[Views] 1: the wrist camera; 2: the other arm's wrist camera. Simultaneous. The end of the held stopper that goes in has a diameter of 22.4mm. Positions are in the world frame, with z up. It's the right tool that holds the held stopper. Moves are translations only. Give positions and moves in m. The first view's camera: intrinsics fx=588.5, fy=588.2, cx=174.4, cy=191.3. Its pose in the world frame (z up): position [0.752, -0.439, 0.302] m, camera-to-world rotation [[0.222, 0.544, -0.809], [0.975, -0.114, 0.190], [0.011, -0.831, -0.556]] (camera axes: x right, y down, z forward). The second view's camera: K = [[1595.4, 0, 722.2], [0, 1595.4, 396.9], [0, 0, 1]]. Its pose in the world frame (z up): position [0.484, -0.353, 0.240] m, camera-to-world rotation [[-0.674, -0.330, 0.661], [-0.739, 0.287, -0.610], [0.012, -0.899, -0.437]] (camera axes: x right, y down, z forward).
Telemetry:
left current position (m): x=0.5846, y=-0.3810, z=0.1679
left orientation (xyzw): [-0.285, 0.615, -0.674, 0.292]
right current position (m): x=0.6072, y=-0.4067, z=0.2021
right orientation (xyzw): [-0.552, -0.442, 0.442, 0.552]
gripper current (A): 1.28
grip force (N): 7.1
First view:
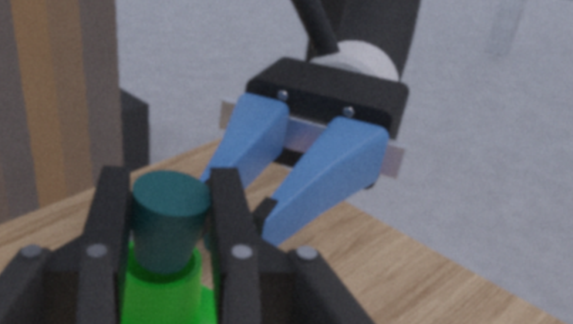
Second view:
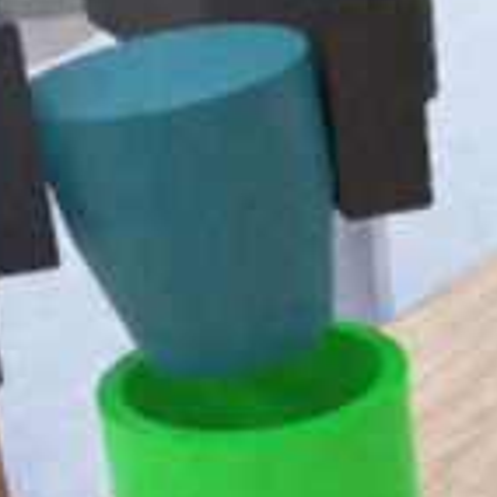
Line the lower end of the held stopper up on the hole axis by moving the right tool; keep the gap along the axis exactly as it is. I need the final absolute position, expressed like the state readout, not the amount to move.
x=0.6051, y=-0.4067, z=0.2021
